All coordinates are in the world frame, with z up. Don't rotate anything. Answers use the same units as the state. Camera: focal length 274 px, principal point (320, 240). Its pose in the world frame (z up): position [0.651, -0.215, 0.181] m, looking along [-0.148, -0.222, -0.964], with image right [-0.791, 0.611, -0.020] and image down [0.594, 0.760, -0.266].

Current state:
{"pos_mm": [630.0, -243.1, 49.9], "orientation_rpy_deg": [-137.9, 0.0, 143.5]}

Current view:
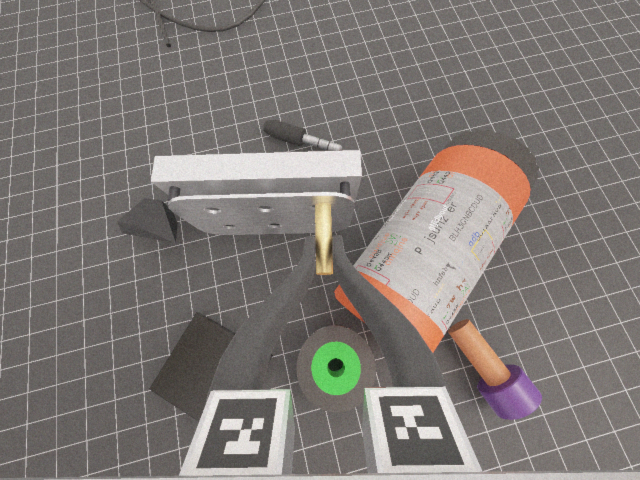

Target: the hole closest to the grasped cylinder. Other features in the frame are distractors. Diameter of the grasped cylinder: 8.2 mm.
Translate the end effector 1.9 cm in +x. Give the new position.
[649.0, -243.1, 49.9]
